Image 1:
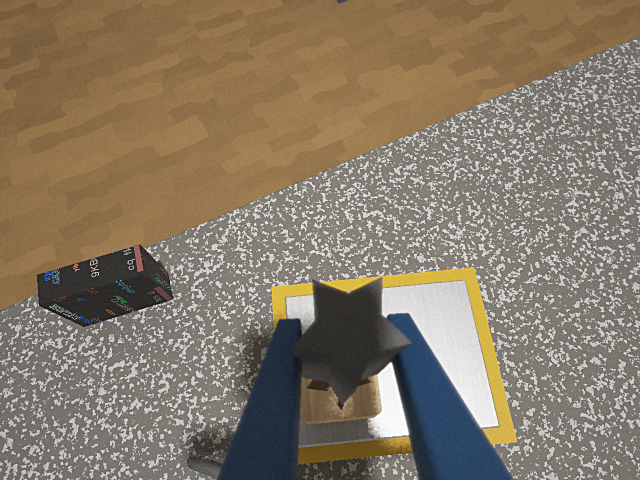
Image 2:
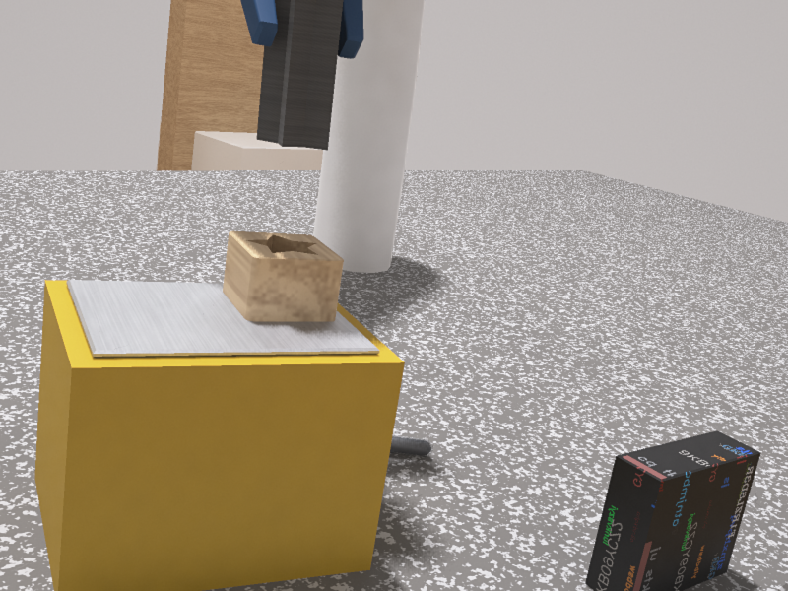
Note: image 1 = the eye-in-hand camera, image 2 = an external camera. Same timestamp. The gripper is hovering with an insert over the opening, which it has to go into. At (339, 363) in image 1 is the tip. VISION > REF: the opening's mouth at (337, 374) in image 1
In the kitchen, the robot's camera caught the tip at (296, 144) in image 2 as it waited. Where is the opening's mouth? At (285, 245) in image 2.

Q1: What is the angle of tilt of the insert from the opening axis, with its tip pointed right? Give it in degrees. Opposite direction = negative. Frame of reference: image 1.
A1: -1.3

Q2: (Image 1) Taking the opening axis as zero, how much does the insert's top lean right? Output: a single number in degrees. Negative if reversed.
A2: 1.3

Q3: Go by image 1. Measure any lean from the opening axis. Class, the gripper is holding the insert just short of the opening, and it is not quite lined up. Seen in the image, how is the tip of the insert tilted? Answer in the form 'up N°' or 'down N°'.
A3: up 1.9°

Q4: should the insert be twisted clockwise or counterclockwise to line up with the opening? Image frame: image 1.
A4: counterclockwise

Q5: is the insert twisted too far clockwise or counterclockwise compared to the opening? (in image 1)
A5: clockwise

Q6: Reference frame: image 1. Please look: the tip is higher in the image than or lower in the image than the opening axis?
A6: Lower
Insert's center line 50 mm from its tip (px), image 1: (347, 337)
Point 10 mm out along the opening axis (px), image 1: (337, 370)
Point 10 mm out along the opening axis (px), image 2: (288, 218)
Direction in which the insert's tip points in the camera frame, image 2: [-0.12, 0.96, 0.25]
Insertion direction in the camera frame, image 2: [-0.15, 0.95, 0.28]
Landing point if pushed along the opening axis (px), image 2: (283, 244)
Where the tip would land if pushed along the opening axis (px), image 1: (338, 377)
